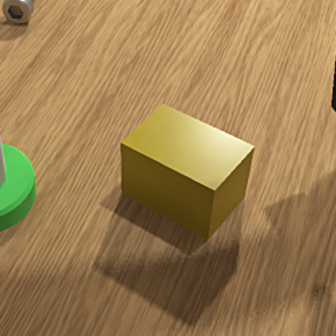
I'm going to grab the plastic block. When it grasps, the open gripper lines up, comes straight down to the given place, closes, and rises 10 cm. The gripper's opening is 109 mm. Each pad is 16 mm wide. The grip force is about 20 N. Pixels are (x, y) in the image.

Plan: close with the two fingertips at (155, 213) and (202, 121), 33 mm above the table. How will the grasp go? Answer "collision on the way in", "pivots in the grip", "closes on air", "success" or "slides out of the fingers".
success
